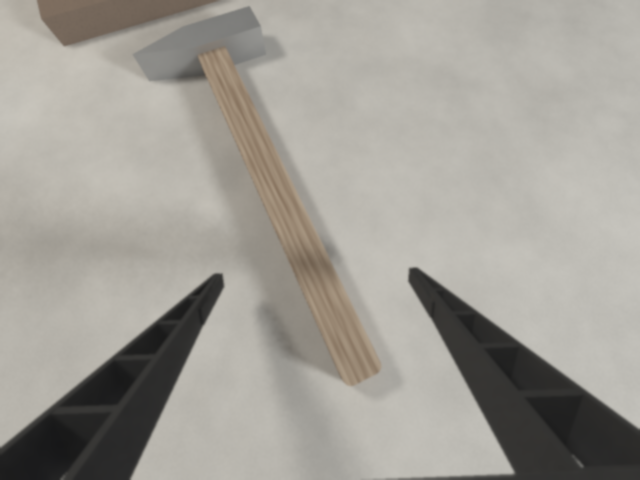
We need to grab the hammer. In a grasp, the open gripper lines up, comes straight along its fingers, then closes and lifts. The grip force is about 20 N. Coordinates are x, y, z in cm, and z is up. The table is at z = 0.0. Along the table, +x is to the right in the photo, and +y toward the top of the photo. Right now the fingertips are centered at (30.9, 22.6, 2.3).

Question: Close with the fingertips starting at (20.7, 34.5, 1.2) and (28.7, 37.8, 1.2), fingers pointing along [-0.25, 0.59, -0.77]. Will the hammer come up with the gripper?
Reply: Yes.
